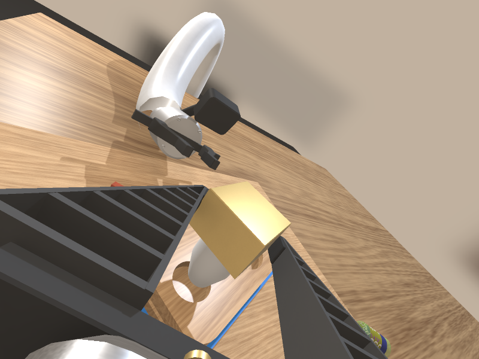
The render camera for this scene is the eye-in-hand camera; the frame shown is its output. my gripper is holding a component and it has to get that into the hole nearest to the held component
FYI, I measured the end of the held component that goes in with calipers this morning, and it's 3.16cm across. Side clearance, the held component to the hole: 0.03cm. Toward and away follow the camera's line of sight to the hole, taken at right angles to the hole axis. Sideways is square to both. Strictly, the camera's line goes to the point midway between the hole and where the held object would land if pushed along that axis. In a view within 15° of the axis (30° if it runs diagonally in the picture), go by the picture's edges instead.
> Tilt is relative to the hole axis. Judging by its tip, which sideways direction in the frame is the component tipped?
Right
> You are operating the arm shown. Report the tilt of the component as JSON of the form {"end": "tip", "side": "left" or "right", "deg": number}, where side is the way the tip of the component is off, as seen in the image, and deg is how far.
{"end": "tip", "side": "right", "deg": 2}
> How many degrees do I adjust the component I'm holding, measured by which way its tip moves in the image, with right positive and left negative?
-2°
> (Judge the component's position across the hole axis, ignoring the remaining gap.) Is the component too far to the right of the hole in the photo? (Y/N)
Y
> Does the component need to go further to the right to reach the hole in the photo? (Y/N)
N
